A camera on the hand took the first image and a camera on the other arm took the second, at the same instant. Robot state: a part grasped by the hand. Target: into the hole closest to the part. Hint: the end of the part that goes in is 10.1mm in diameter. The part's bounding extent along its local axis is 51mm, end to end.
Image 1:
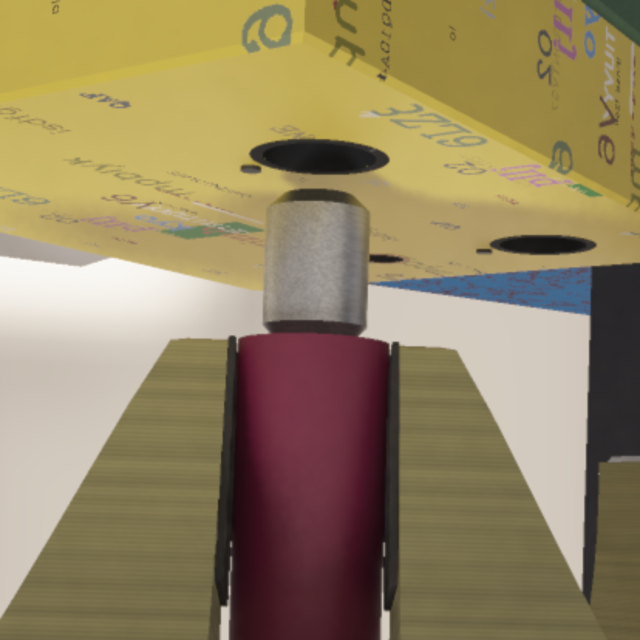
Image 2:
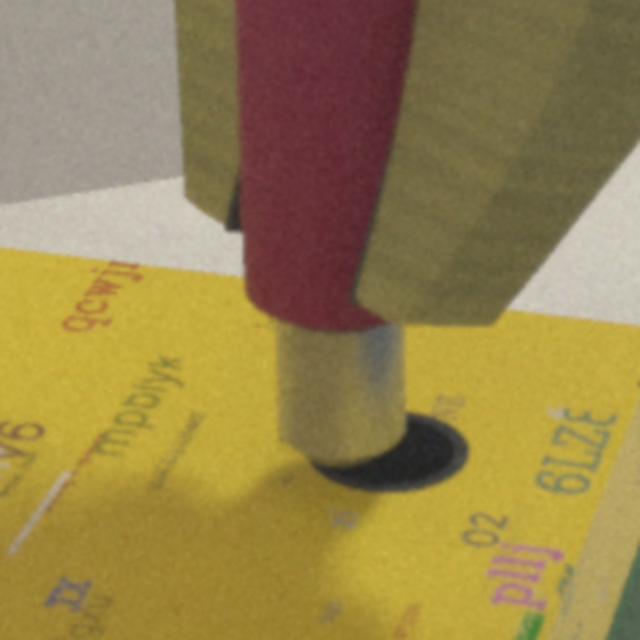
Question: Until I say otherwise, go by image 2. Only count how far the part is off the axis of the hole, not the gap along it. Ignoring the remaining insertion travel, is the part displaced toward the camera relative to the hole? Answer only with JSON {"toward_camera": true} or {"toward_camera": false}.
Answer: {"toward_camera": true}

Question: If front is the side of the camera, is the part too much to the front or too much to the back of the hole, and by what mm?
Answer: Too much to the front, 3.0 mm.

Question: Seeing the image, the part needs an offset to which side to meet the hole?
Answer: The right

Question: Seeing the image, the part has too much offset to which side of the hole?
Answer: The left
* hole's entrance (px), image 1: [319, 157]
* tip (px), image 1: [318, 196]
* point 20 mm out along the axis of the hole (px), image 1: [312, 373]
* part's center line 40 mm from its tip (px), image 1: [305, 613]
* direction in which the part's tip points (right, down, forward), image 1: [0.03, -1.00, 0.01]
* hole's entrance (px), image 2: [388, 451]
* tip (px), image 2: [341, 443]
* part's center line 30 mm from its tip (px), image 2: [336, 91]
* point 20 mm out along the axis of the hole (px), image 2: [388, 226]
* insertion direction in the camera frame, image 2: [-0.02, 0.86, 0.50]
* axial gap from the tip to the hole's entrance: 2.6 mm
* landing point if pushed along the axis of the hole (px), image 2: [342, 471]
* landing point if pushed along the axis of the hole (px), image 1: [319, 170]

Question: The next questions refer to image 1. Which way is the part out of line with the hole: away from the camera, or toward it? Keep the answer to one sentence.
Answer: It is out of line away from the camera.

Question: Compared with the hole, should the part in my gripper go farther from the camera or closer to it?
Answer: It should go closer to the camera.
